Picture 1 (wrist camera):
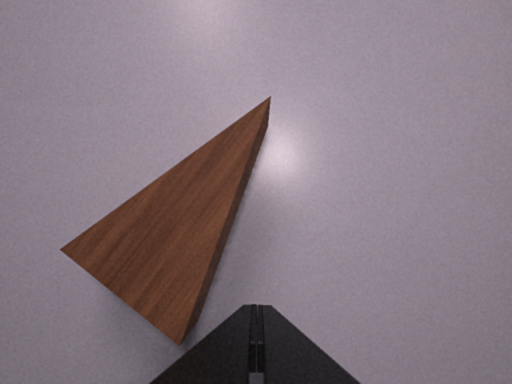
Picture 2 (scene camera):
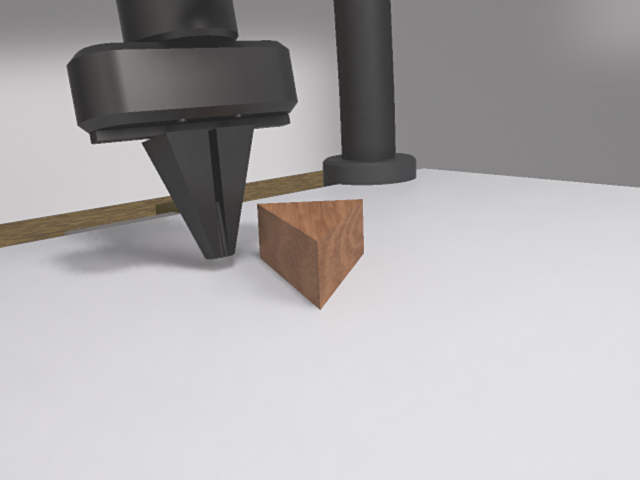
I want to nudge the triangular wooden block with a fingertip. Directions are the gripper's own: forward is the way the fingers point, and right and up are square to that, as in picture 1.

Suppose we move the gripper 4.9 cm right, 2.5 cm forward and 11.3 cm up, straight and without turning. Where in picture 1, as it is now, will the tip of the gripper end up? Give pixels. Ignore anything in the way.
[349, 91]

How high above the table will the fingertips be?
0.7 cm

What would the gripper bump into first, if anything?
Nothing
